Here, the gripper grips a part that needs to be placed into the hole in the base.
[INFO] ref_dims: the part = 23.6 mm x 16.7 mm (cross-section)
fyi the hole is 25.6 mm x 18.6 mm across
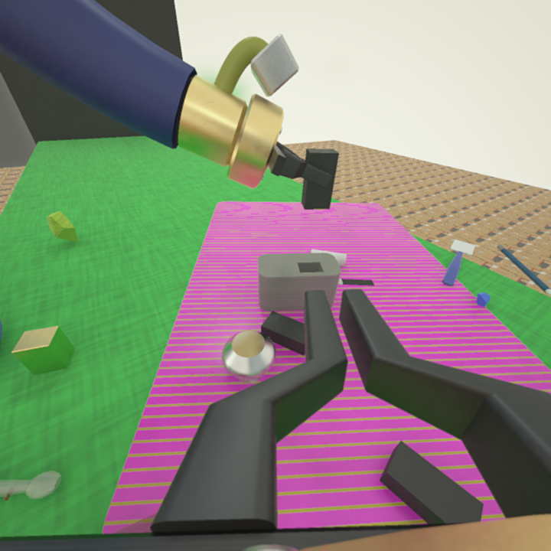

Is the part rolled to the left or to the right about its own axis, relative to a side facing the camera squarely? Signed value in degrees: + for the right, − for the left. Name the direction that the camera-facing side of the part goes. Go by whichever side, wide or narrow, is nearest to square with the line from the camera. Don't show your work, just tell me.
15
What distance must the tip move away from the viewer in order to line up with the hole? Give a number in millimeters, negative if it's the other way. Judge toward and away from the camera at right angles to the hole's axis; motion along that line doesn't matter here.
-5.4
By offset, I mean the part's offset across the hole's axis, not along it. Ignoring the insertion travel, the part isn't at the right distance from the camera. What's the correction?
Bring it closer to the camera.
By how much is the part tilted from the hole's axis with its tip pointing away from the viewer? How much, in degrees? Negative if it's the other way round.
0
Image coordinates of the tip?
(315, 205)
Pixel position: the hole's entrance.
(310, 267)
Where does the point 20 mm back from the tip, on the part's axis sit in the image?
(317, 184)
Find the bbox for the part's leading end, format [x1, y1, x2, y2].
[301, 202, 329, 209]
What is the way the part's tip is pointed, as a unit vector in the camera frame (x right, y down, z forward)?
[-0.03, 0.80, 0.60]
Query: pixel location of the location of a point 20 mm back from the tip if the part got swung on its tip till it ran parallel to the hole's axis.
(317, 184)
